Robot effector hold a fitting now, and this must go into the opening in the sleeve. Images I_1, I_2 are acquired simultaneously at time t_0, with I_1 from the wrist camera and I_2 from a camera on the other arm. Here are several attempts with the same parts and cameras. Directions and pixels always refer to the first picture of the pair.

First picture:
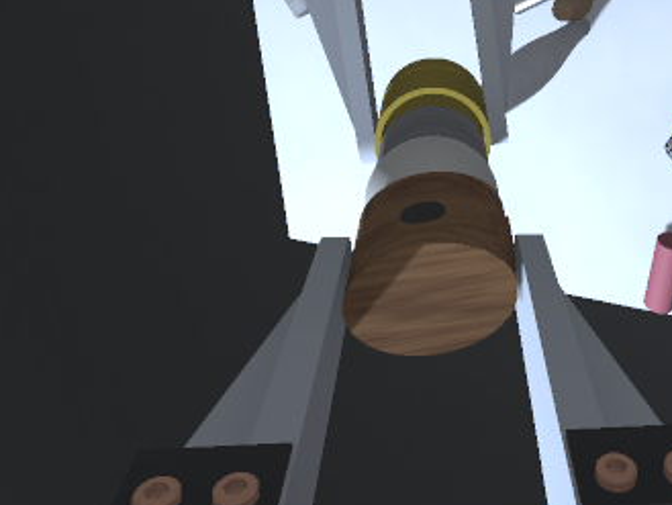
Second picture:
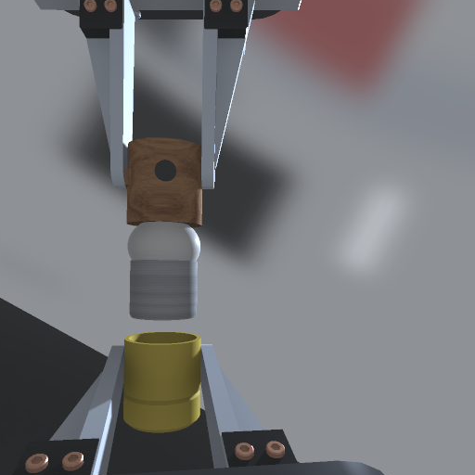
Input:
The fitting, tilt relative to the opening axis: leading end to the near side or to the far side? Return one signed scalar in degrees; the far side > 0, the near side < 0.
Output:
0
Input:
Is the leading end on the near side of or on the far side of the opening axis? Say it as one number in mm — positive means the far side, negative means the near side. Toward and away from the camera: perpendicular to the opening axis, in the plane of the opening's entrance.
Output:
0.0

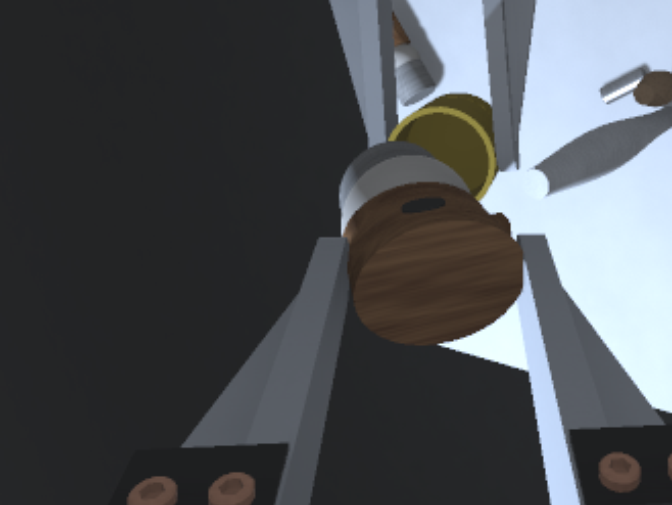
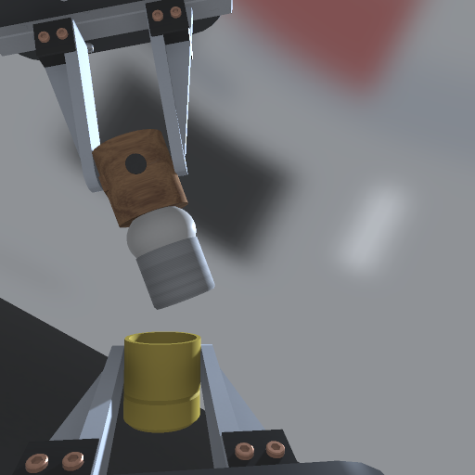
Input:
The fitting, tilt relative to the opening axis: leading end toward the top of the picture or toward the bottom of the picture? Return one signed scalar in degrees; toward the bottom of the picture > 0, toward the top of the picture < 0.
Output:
1
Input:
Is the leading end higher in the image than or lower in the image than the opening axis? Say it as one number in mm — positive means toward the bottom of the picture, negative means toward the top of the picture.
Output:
4.7

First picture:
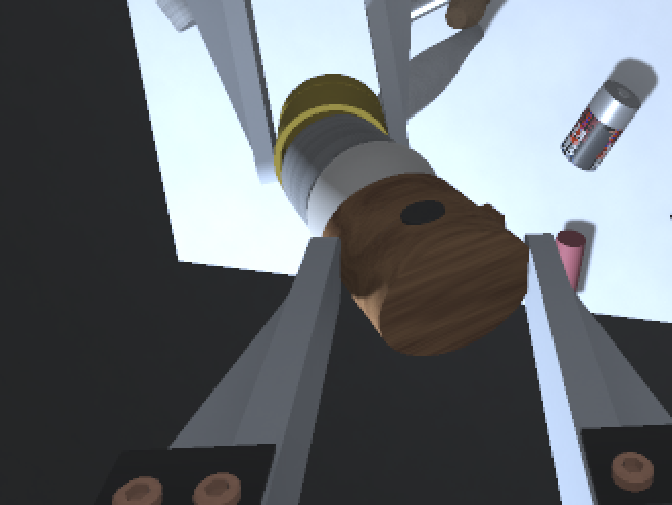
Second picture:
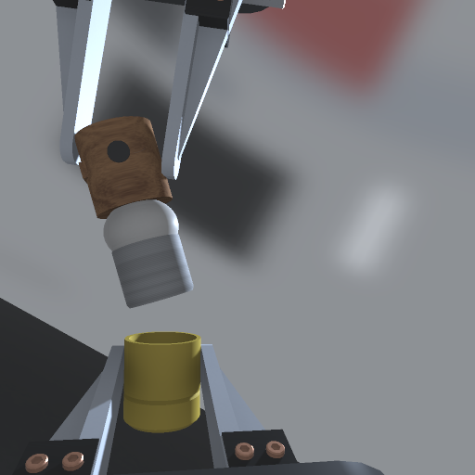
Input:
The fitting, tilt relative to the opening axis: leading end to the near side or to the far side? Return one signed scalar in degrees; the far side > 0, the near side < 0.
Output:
0
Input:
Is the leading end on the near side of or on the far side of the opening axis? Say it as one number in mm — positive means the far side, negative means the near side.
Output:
-4.5
